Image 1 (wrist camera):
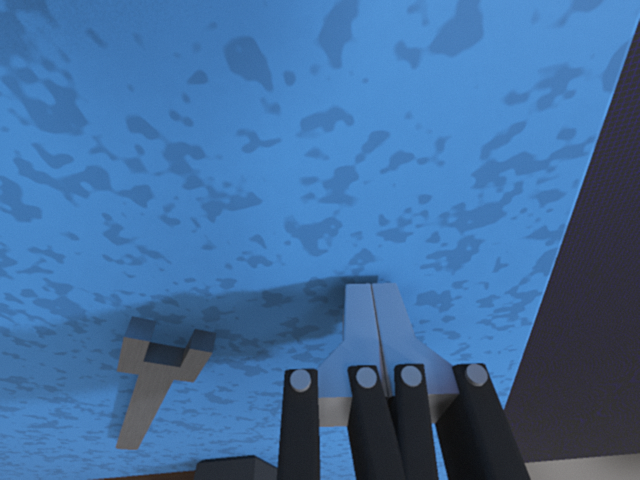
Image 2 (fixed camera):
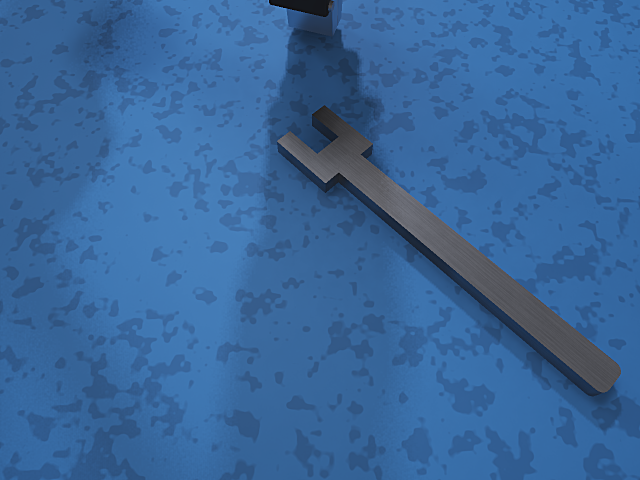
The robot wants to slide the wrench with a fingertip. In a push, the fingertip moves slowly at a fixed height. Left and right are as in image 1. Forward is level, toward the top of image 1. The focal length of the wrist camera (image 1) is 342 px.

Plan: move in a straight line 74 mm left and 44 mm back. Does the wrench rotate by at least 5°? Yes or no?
Yes

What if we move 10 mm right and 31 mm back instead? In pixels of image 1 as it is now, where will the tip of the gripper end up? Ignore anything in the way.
(385, 349)

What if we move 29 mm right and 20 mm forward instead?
(480, 264)

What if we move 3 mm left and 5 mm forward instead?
(358, 297)
